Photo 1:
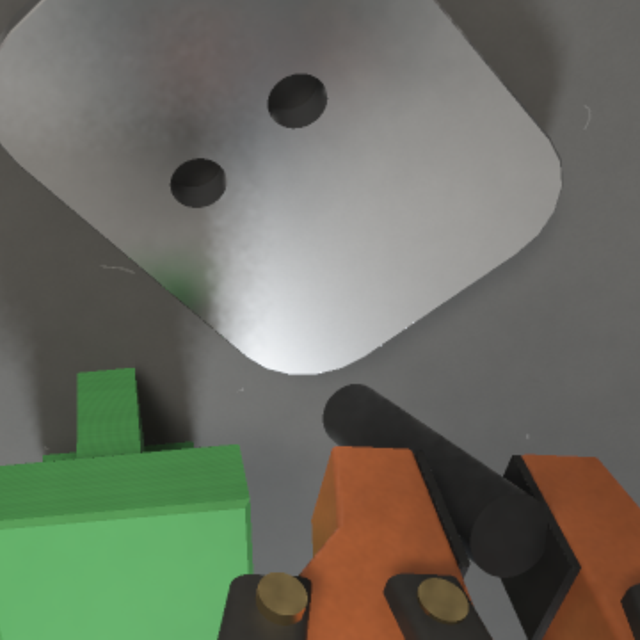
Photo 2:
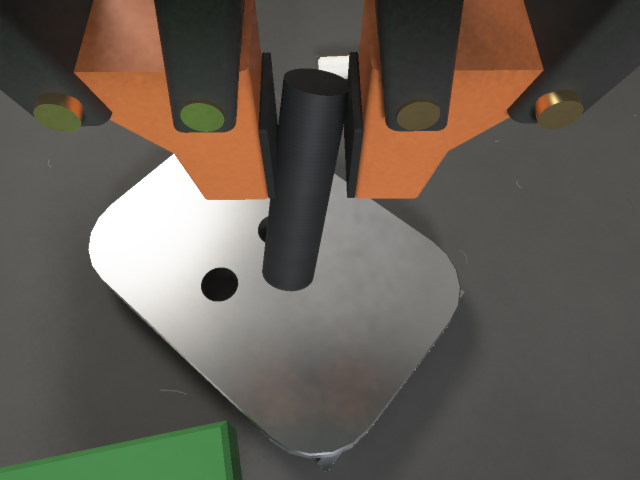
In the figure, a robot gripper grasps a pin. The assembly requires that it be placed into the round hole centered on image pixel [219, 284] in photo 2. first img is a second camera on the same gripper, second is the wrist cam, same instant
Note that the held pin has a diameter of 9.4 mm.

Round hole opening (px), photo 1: (198, 183)
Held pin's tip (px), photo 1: (353, 415)
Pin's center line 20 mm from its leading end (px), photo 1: (428, 472)
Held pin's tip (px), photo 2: (288, 272)
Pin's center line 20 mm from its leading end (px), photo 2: (302, 179)
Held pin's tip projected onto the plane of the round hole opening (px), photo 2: (295, 338)
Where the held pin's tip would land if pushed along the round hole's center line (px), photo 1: (297, 261)
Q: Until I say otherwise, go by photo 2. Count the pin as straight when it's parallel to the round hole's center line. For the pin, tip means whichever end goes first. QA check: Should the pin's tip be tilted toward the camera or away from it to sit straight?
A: The tip should be tilted 20° away from the camera.
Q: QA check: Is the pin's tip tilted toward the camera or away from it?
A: The tip is tilted 20° toward the camera.
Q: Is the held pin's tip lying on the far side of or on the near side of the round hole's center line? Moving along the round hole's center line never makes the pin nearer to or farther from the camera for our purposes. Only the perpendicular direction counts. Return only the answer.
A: Near side
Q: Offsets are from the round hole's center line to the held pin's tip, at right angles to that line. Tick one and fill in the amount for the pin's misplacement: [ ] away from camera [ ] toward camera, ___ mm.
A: Toward camera, 20.3 mm
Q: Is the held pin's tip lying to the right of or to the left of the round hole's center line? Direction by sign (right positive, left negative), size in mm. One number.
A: 14.7
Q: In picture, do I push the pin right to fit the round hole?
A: No
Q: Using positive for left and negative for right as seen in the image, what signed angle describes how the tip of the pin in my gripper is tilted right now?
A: 15°
